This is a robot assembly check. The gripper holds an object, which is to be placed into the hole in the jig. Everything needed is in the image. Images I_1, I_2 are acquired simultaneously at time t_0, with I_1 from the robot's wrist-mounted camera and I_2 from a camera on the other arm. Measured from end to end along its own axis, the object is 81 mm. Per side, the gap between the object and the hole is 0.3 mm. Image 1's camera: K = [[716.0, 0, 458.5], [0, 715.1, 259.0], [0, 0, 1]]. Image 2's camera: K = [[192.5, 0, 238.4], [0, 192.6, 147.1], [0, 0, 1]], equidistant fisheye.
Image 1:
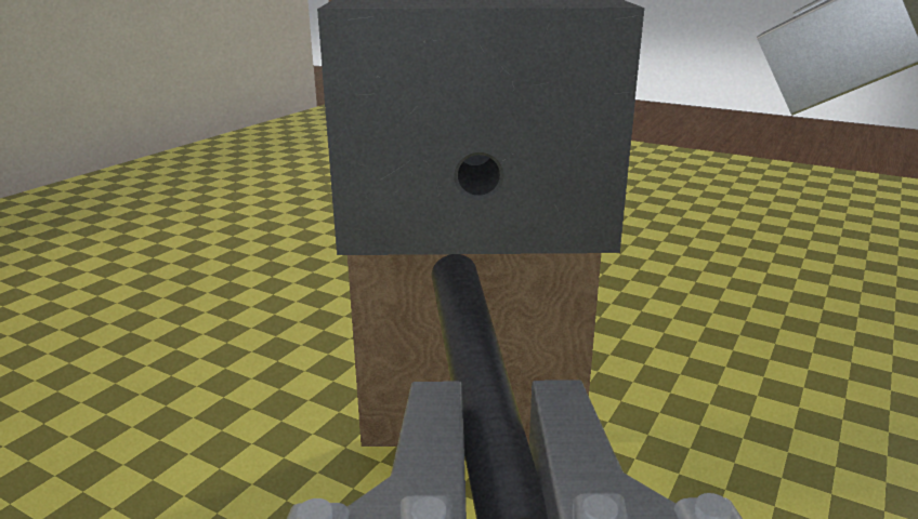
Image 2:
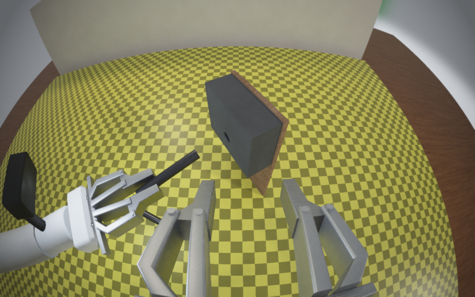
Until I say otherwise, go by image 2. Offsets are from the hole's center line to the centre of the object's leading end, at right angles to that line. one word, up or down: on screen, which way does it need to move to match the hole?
up

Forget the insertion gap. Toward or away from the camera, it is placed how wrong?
Too far away from the camera

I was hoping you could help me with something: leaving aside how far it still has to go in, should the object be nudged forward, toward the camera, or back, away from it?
forward

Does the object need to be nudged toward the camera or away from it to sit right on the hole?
Toward it

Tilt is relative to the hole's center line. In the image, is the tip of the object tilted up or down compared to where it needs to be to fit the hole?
up
